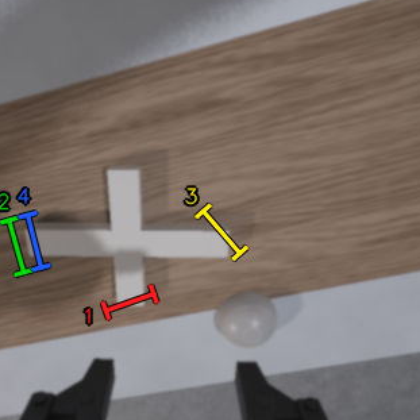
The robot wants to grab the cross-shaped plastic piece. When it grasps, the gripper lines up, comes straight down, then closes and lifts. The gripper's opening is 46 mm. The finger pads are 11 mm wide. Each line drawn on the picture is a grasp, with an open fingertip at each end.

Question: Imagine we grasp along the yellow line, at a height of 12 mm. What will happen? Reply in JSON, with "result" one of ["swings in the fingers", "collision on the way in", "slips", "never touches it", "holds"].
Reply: {"result": "slips"}
